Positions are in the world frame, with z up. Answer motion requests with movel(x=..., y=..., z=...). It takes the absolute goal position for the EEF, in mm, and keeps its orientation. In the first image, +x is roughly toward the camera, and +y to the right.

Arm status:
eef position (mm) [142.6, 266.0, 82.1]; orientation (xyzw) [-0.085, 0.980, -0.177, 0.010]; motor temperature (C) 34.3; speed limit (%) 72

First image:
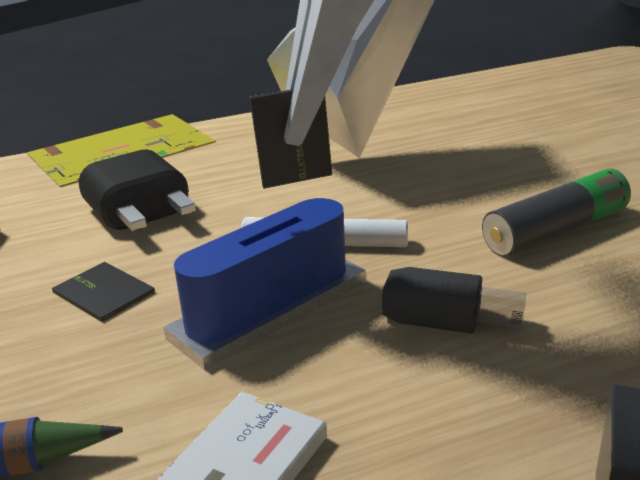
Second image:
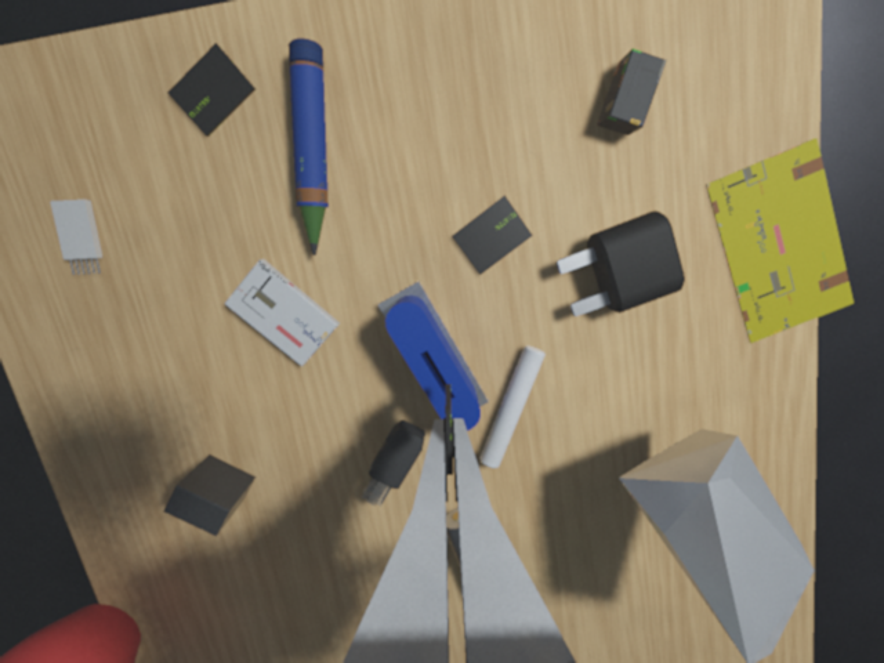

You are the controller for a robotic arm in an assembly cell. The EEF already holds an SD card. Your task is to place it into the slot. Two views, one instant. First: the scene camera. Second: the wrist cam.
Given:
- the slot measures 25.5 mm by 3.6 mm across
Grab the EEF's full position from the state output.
[142.6, 266.0, 82.1]
